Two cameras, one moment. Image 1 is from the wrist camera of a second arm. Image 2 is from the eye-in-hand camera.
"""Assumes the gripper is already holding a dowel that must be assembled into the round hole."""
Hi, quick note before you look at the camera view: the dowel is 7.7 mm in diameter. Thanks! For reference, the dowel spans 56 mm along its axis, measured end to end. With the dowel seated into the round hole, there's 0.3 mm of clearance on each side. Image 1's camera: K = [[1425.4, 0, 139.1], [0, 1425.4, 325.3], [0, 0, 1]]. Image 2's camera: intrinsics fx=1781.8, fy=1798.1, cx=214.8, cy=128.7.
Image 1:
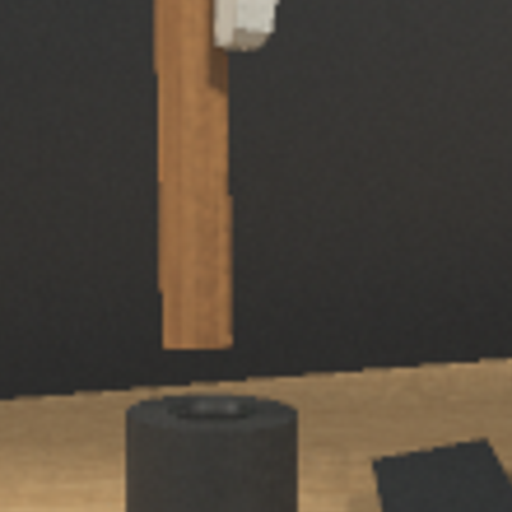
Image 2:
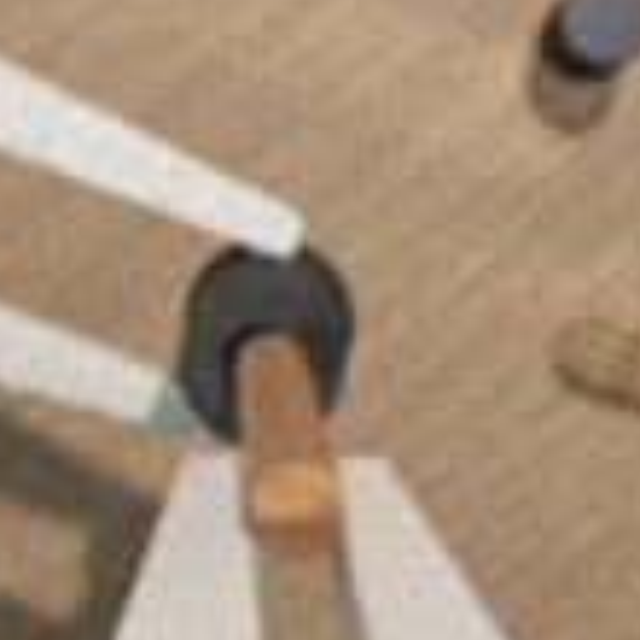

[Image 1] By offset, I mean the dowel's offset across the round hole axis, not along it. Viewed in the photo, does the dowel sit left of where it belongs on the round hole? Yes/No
Yes
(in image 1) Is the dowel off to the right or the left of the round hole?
It's off to the left.
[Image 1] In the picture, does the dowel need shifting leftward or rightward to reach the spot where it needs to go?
It needs shifting rightward.
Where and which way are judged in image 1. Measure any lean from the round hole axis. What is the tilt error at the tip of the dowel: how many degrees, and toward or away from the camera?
4° toward the camera
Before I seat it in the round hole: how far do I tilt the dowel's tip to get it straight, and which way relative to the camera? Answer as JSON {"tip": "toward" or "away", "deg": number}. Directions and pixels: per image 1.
{"tip": "away", "deg": 4}
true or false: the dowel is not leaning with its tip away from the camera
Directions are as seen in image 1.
true
